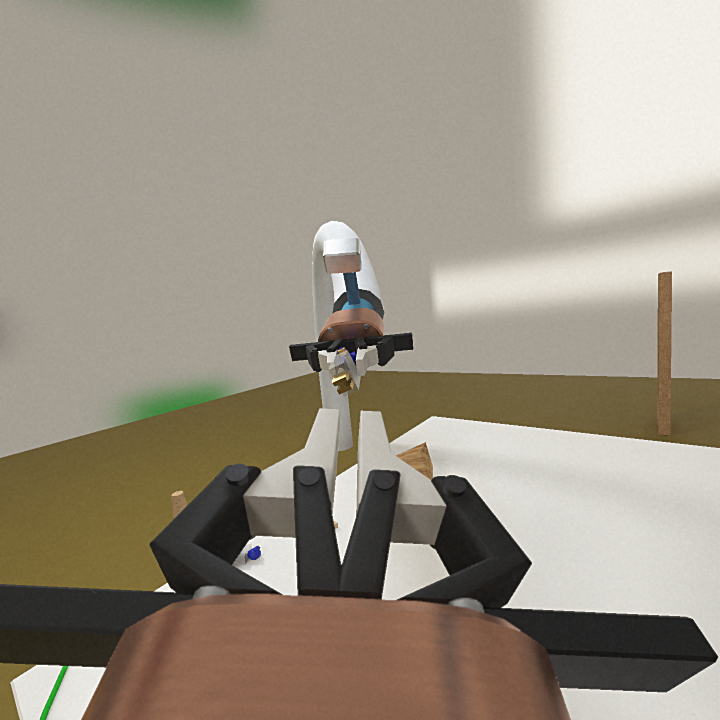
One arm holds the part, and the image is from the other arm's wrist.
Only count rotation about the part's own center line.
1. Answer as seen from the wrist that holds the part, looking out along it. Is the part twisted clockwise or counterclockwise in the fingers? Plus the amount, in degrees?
20 degrees clockwise
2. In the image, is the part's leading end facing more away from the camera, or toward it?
toward
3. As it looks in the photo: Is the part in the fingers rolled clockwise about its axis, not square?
no
